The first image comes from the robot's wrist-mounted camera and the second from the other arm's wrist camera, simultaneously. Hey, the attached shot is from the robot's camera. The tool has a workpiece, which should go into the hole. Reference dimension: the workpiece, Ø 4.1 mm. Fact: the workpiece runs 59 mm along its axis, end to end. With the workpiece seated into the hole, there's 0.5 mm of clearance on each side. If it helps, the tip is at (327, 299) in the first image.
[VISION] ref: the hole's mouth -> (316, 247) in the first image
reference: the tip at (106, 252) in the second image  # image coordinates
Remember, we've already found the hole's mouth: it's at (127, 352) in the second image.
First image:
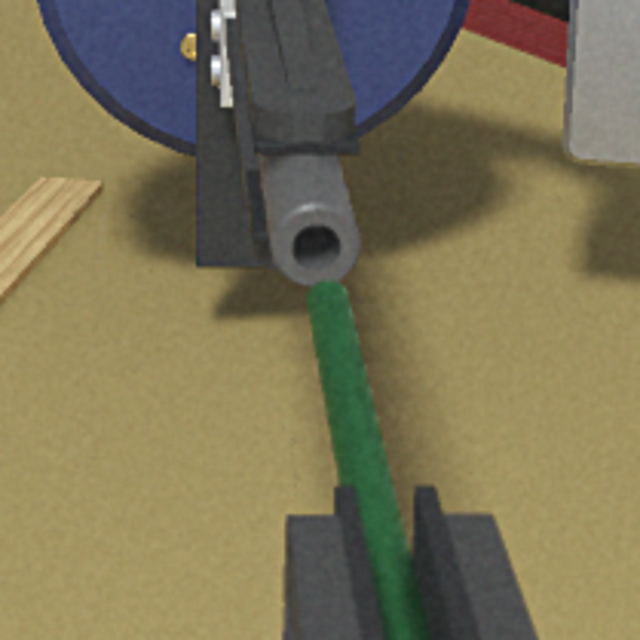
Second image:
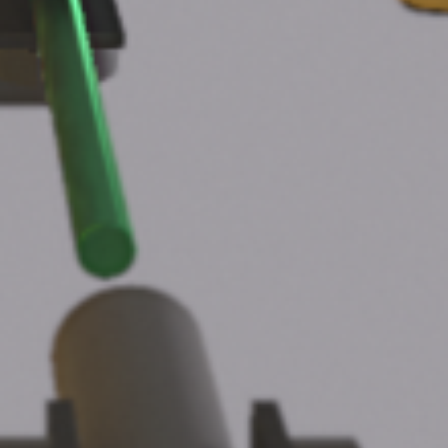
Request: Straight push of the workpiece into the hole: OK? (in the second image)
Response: Yes. It's lined up and straight, so slide it straight in.
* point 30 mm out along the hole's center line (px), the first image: (343, 376)
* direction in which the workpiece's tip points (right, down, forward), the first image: [-0.03, -0.26, 0.97]
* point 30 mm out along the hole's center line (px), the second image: (85, 149)
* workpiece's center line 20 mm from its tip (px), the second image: (81, 131)
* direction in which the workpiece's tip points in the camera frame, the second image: [0.00, 0.26, -0.96]
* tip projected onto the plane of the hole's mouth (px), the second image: (127, 352)
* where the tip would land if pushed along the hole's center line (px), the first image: (316, 247)
